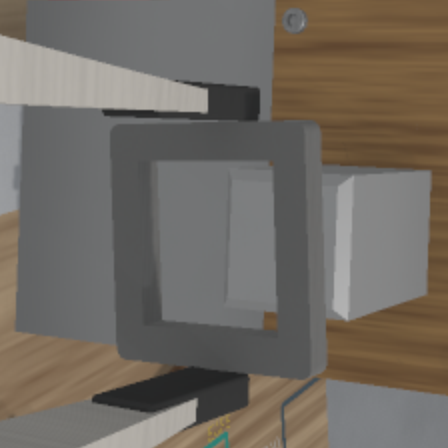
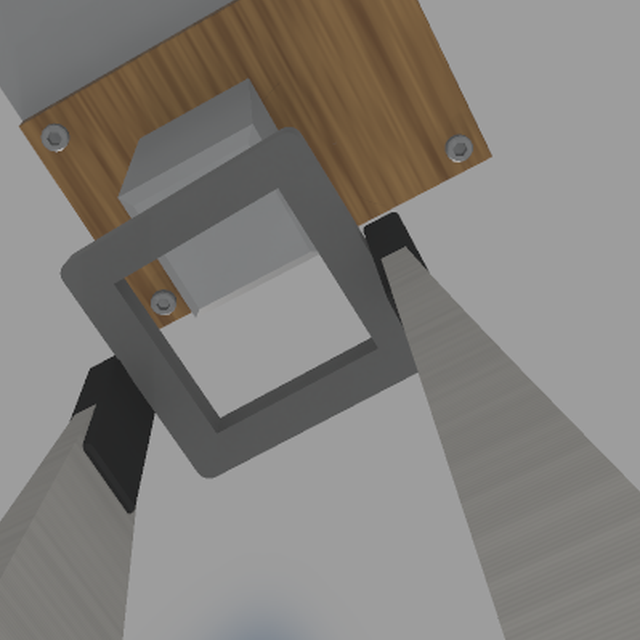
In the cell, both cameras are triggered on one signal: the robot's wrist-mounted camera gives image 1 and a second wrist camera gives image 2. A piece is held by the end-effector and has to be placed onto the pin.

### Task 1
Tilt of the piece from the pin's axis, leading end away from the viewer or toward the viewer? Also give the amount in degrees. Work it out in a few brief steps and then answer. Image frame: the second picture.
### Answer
Leading end at (248, 303)
10 mm back along its center line: (242, 333)
If it were straight, that would be at (249, 338)
The difference has a component of 4.8 px toward the viewer
At about 6.94 px/mm, that's 4.8 / 6.94 = 0.7 mm
Its rear end leans asin(0.7 / 10) = 4° that way, so its leading end points away from the viewer
So: 4° away
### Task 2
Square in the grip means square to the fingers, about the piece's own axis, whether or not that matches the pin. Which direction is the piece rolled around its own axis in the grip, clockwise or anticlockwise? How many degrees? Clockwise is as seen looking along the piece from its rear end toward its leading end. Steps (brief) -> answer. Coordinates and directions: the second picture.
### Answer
Across its leading end, its midline runs from (138, 365) to (365, 238)
Square in the fingers, that would run from (134, 360) to (368, 244)
So it's rolled about 3° anticlockwise
So: 3° anticlockwise
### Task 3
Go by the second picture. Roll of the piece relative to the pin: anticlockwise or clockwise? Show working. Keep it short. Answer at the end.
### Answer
Across its leading end, its midline runs from (138, 365) to (365, 238)
Matched to the pin, that would run from (134, 359) to (369, 244)
So it's rolled about 3° anticlockwise
So: anticlockwise
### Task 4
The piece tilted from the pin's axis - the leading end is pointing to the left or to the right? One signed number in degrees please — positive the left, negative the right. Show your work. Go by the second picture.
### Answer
Leading end at (248, 303)
10 mm back along its center line: (242, 333)
If it were straight, that would be at (249, 338)
The difference has a component of 7.0 px to the left
At about 7.77 px/mm, that's 7.0 / 7.77 = 0.9 mm
Its rear end leans asin(0.9 / 10) = 5° that way, so its leading end points to the right
So: -5
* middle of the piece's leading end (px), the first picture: (223, 242)
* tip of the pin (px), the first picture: (281, 243)
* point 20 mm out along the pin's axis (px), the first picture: (218, 254)
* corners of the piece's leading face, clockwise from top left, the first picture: (129, 123), (321, 119), (328, 374), (136, 352)
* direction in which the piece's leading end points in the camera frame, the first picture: [0.48, -0.03, 0.88]
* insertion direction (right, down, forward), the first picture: [0.39, 0.01, 0.92]
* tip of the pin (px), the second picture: (223, 229)
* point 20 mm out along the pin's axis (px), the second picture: (221, 280)
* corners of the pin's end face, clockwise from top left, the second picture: (133, 206), (248, 143), (310, 251), (199, 309)
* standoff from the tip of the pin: 24.1 mm
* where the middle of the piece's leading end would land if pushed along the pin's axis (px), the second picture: (245, 239)
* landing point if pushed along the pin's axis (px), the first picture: (298, 231)
